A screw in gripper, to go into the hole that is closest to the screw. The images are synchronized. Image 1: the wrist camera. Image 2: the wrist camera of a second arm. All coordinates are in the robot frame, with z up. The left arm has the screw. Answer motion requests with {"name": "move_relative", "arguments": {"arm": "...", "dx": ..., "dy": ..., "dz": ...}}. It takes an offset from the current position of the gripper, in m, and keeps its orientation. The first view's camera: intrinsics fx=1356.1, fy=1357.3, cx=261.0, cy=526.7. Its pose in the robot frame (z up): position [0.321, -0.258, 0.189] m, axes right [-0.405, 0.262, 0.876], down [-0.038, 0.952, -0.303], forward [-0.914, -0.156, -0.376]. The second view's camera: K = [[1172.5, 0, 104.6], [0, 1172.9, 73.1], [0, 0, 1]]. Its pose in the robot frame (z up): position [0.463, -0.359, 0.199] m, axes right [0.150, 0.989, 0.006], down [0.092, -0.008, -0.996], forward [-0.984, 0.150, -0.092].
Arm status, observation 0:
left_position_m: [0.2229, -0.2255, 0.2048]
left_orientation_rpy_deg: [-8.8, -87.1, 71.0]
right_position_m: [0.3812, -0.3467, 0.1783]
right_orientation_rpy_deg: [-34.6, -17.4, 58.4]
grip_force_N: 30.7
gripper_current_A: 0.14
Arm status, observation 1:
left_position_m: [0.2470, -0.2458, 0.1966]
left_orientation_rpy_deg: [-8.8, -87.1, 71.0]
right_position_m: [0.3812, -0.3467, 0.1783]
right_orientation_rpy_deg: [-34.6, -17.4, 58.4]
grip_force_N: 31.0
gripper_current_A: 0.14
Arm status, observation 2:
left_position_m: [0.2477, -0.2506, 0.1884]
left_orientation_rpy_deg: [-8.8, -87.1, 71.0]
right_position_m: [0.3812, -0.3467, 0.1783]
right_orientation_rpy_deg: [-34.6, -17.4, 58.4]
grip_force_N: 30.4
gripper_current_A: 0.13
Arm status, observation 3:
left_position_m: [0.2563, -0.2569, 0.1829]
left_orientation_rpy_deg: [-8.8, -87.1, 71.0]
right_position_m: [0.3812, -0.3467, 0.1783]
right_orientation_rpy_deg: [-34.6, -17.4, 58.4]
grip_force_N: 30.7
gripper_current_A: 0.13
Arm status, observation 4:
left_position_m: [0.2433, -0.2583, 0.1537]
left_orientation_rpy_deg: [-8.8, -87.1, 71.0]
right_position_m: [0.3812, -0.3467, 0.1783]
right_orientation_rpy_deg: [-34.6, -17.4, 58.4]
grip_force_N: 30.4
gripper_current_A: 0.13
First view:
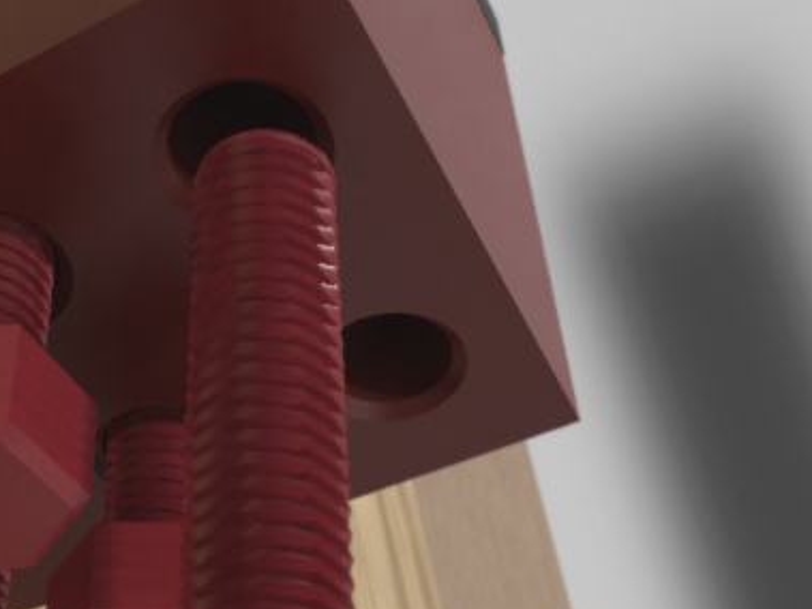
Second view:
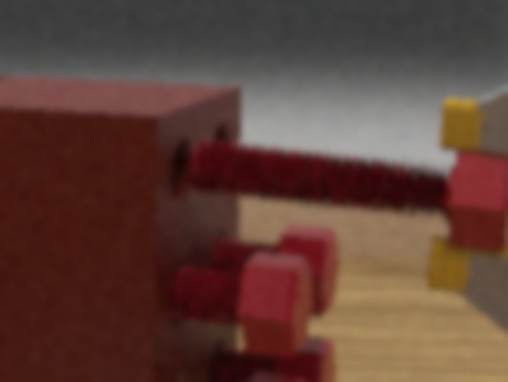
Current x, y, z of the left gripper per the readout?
[0.2433, -0.2583, 0.1537]
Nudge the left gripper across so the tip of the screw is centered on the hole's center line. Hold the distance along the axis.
{"name": "move_relative", "arguments": {"arm": "left", "dx": 0.0008, "dy": -0.0005, "dz": -0.0015}}
